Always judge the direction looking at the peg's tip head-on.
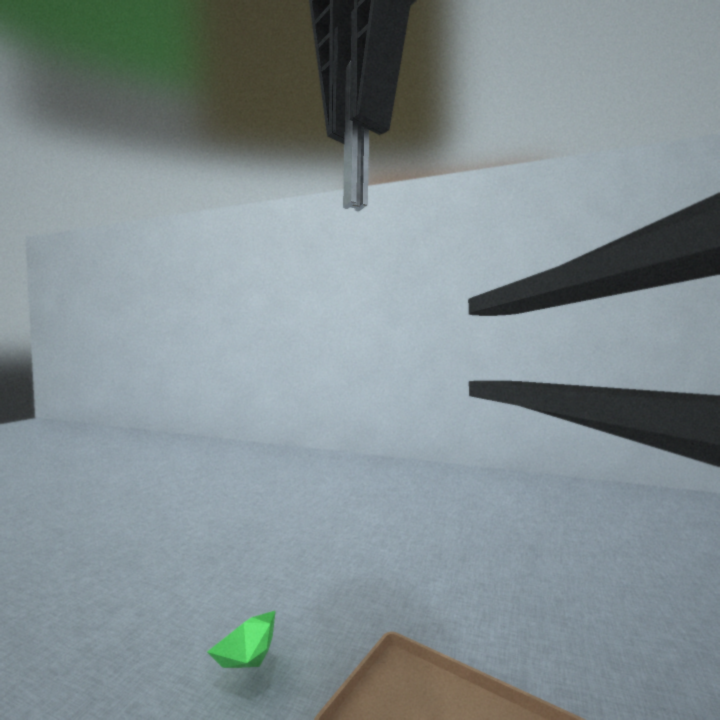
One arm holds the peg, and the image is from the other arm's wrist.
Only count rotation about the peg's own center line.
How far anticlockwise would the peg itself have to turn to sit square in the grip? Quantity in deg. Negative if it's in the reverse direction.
-13
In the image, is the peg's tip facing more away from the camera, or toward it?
Toward
